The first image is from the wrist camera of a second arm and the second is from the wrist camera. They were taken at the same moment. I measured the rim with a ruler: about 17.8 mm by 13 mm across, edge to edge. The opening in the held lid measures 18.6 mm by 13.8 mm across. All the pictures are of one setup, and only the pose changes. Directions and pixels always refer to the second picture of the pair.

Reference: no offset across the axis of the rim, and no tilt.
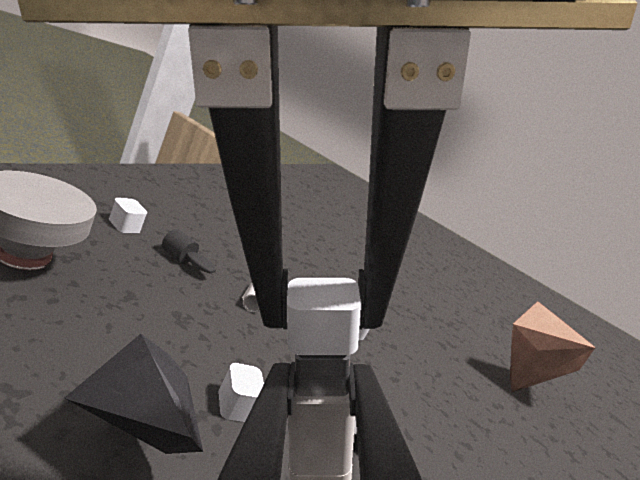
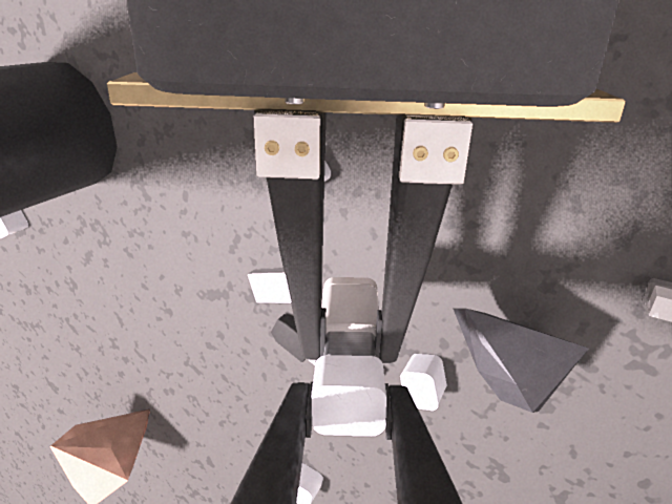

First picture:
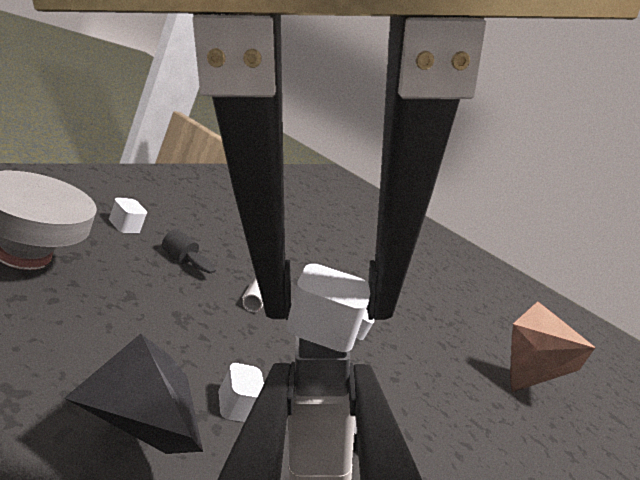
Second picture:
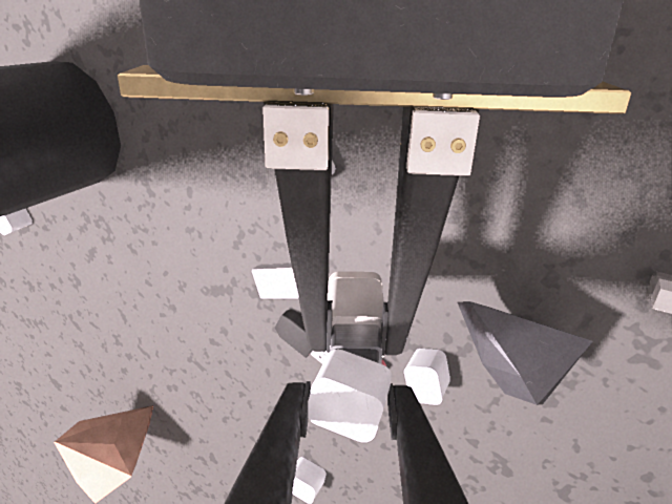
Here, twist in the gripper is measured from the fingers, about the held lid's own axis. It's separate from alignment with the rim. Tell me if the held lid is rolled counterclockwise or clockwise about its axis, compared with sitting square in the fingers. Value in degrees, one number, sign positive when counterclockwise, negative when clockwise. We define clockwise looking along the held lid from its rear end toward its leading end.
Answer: -14
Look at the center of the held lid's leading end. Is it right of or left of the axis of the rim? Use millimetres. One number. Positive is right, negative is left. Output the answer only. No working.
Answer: 0.1
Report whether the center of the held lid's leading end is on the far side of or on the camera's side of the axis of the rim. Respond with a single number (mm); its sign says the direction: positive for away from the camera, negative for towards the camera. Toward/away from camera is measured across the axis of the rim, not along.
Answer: 2.0
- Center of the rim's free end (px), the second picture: (355, 363)
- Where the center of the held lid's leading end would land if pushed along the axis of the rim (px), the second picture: (356, 368)

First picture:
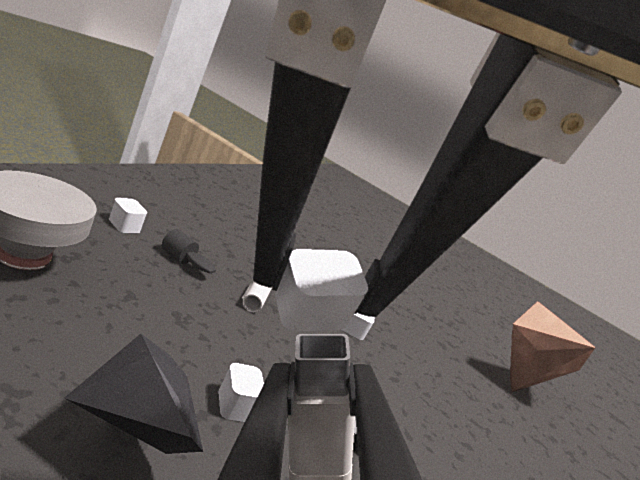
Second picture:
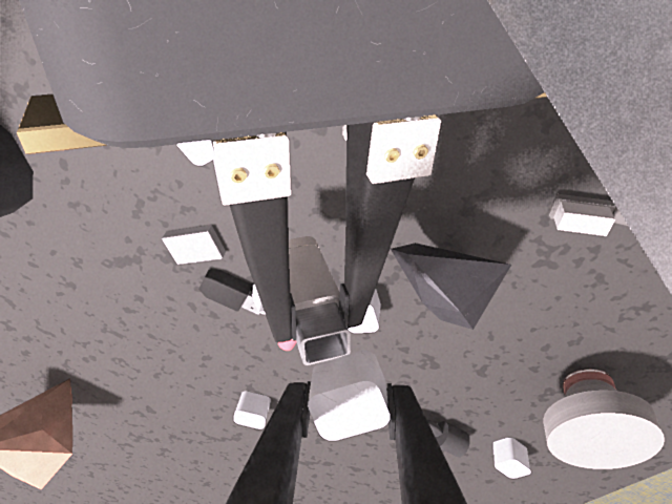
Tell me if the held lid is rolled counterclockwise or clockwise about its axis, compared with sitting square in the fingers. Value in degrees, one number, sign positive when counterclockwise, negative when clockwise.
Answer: 21
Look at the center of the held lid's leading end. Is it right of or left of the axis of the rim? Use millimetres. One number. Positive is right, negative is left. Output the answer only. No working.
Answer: 3.6
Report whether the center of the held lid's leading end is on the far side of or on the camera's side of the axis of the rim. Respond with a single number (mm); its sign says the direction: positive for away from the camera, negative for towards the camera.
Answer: 1.1
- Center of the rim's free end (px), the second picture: (326, 347)
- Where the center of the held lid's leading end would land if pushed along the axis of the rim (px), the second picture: (336, 346)
